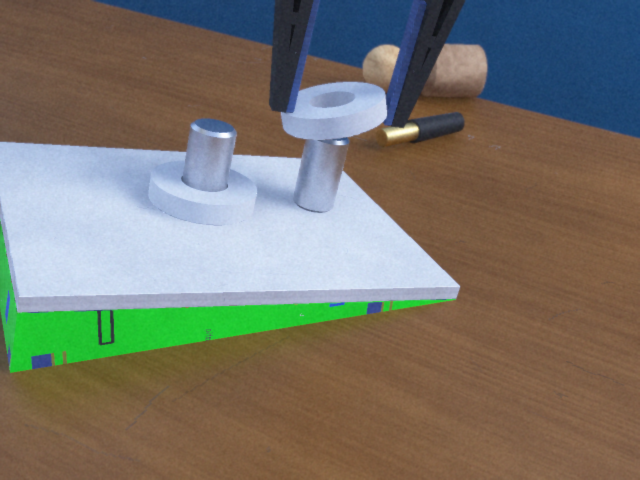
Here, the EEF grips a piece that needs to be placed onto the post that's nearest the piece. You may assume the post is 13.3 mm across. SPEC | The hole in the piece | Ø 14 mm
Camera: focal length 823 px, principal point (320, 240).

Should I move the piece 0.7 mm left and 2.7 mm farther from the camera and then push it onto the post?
Not yet. Tilt the piece's tail end 19 degrees right and 5 degrees farther from the camera, pivoting on its leading end. Then make that move, and push it straight on.
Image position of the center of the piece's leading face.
(334, 120)
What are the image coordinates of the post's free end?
(329, 133)
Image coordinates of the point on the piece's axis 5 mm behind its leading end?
(332, 104)
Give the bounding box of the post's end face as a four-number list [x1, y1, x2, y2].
[311, 126, 347, 140]
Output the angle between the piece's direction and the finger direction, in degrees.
21 degrees
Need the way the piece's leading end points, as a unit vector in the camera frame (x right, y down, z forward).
[0.13, 0.87, 0.47]
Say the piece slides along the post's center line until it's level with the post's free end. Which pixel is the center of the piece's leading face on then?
(330, 136)
